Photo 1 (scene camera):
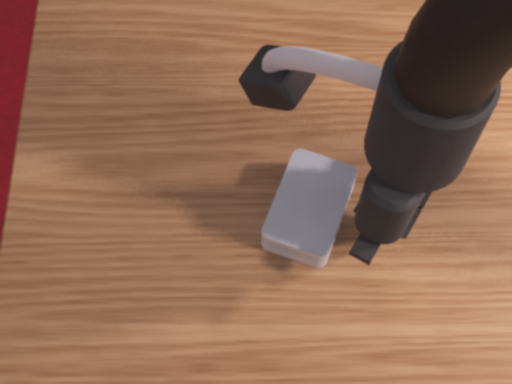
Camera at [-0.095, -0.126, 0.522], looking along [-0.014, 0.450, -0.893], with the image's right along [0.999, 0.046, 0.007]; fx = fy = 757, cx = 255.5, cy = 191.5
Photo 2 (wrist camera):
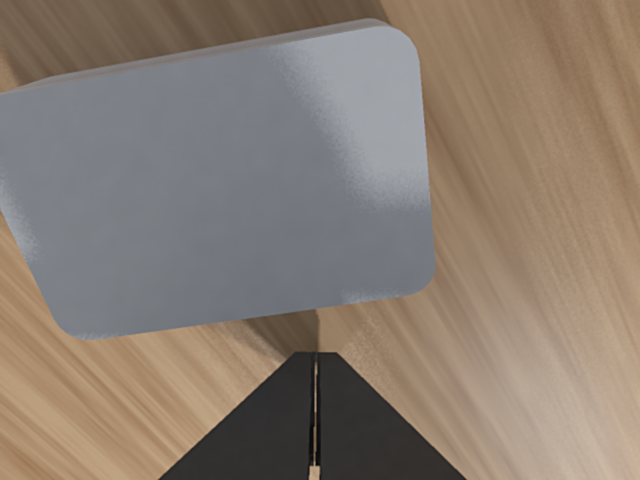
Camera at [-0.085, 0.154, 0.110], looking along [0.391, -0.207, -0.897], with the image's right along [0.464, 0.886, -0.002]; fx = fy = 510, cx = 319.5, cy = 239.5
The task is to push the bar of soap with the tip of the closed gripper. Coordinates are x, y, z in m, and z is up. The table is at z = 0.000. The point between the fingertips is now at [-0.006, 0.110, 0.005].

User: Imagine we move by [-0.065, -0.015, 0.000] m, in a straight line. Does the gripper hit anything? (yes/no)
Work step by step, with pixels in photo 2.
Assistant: Path of the gripper's tip: [315, 371] to [119, 190]
Height above the table: 0.005 m to 0.005 m
After 0.022 m, a finger hits the bar of soap at [186, 324].
Answer: yes
